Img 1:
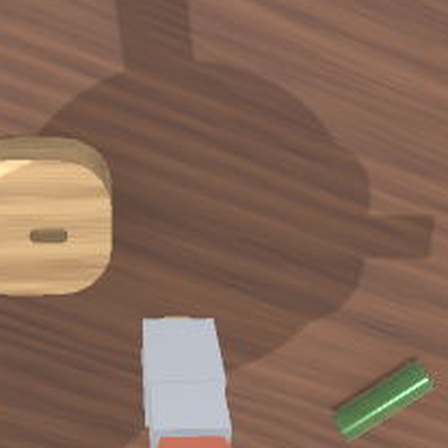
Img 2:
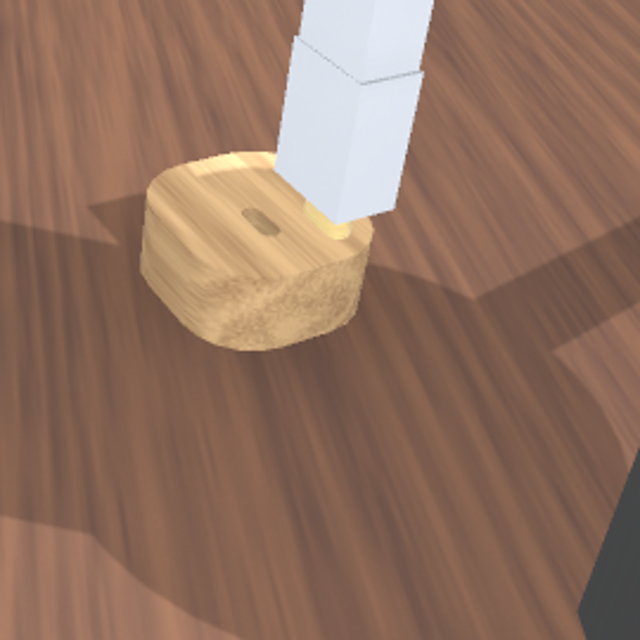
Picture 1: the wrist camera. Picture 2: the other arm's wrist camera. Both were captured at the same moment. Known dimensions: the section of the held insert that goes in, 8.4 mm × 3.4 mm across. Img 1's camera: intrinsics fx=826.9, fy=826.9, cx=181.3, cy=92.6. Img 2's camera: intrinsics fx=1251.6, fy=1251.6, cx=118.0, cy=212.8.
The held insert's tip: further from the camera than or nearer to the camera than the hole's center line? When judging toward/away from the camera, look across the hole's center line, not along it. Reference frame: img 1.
further
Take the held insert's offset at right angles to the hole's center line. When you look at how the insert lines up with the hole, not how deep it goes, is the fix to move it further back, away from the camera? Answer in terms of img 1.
No
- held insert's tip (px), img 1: (175, 324)
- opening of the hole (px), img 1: (48, 236)
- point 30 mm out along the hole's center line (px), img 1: (36, 306)
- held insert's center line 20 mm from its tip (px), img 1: (183, 383)
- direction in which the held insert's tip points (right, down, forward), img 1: [-0.08, -0.29, 0.96]
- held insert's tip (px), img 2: (326, 223)
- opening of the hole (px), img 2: (260, 221)
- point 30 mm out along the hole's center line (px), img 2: (285, 58)
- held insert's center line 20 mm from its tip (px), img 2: (350, 93)
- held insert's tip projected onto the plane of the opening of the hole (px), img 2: (305, 338)
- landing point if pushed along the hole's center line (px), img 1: (169, 276)
